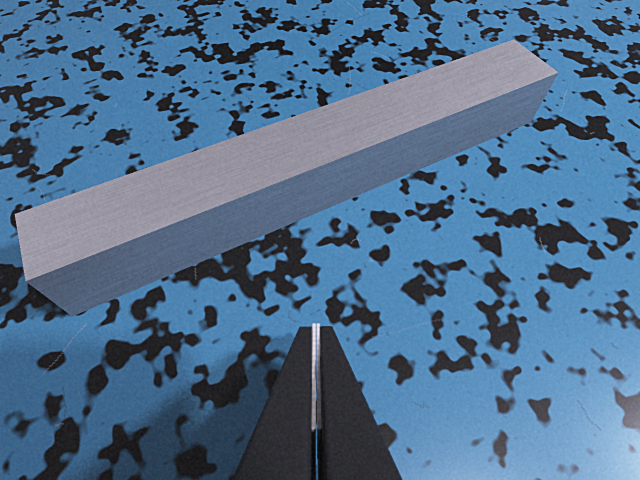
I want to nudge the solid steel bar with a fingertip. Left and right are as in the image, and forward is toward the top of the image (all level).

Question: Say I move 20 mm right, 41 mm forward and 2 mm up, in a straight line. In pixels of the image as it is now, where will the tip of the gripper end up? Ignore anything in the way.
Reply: (382, 208)

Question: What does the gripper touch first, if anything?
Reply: Nothing

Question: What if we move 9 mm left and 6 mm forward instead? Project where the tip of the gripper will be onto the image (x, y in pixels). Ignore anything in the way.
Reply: (282, 324)
